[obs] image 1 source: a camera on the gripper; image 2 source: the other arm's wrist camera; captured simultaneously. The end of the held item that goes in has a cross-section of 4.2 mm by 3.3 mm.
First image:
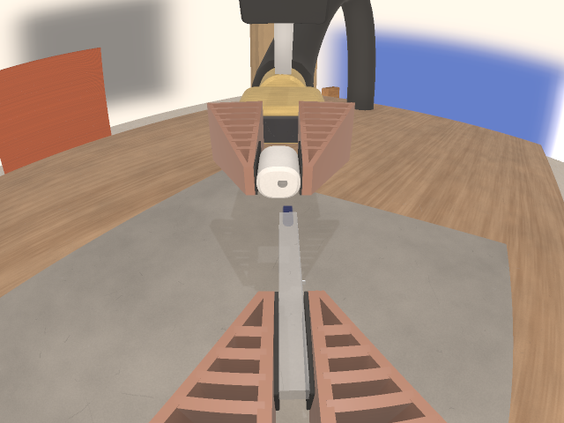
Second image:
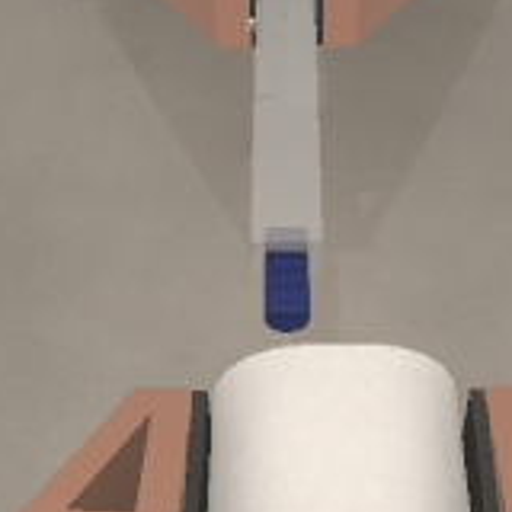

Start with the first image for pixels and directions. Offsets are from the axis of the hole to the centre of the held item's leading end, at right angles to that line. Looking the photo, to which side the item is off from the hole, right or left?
Right

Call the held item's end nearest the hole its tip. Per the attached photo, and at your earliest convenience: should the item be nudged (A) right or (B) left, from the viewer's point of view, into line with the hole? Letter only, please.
B

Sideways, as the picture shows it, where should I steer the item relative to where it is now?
Further left

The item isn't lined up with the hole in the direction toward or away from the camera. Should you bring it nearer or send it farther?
Nearer

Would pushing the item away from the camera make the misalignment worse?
Yes

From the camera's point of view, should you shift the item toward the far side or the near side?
The near side

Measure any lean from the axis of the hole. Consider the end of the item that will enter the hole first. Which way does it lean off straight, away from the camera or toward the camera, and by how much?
Away from the camera, 4°
